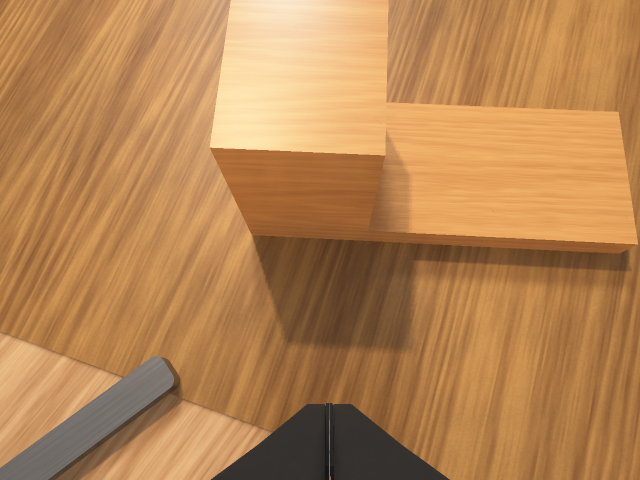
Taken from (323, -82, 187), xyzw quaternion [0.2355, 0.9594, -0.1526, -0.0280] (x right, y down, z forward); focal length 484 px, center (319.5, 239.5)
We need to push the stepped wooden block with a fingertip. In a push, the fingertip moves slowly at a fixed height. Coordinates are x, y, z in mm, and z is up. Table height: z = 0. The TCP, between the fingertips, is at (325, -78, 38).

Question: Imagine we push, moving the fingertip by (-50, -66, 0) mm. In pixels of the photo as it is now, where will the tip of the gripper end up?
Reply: (367, 159)

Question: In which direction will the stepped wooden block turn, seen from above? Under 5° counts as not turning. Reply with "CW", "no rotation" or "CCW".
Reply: no rotation

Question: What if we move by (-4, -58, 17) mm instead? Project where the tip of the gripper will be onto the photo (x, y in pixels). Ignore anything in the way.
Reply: (247, 220)
